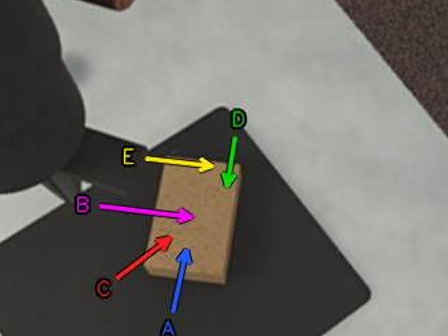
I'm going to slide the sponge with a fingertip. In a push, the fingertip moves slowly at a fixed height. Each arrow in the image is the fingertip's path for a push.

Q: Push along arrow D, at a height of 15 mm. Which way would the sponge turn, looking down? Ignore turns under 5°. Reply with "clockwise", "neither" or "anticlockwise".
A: clockwise
